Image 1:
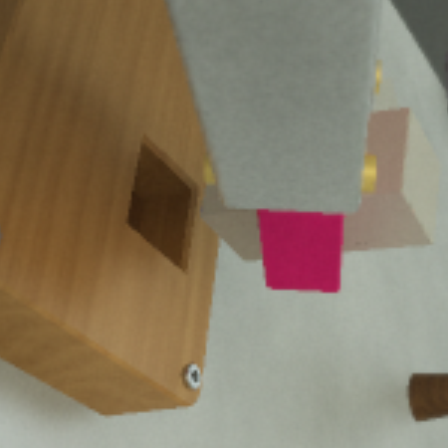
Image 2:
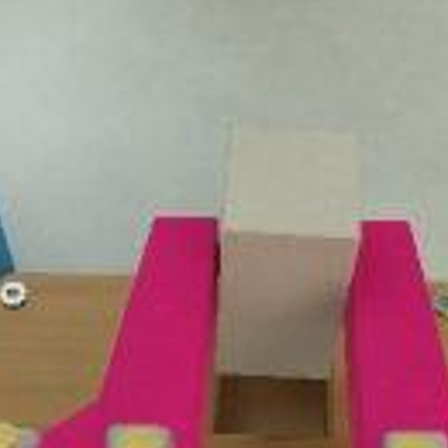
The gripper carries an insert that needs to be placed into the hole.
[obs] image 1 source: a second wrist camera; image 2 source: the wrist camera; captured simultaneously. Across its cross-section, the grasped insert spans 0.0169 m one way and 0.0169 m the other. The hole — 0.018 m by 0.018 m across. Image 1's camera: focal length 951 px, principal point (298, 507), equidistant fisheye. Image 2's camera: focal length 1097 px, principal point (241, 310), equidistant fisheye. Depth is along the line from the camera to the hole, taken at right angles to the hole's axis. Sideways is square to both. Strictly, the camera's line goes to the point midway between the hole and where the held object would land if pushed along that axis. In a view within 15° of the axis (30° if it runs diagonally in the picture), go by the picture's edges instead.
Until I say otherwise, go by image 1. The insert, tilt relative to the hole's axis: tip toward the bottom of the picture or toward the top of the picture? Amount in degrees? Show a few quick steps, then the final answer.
Tip at (229, 200)
30 mm back along its center line: (385, 180)
If it were straight, that would be at (384, 169)
The difference has a component of 11.0 px toward the bottom of the picture
At about 5.85 px/mm, that's 11.0 / 5.85 = 1.9 mm
Its rear end leans asin(1.9 / 30) = 4° that way, so its tip points toward the top of the picture
Final answer: 4 degrees up

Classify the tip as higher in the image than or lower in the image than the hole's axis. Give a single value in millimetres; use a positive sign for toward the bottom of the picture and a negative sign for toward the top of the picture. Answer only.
1.9

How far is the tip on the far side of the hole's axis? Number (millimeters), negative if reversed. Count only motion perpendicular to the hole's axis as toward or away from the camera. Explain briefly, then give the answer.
Image 1: tip at (229, 200), hole at (165, 204)
Image 2: tip at (272, 328), hole at (271, 381)
Let g be the gap along the axis, d the offset away from image 1's camera, and s the offset downward in image 1
s ≈ 1.9 mm
In image 1 it looks 11.4 mm out along the axis: 0.85 g + 0.52 d = 11.4
In image 2 it looks 0.1 mm across the axis (right is positive): -0.6 d + 0.8 s = 0.1
Solving: g = 12.0 mm, d = 2.4 mm
Final answer: 2.4

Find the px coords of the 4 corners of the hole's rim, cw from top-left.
(145, 139), (196, 188), (184, 267), (130, 221)

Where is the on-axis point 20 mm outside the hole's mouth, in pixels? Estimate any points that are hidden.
(260, 182)

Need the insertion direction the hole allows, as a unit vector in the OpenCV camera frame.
[-0.90, 0.04, 0.44]

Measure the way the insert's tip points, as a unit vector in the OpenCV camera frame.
[-0.90, -0.02, 0.43]

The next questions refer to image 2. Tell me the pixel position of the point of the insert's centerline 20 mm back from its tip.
(282, 254)

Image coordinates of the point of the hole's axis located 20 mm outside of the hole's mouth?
(272, 319)

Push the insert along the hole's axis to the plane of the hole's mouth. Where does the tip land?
(272, 364)

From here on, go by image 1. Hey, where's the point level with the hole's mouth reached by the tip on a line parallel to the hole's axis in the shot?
(174, 212)
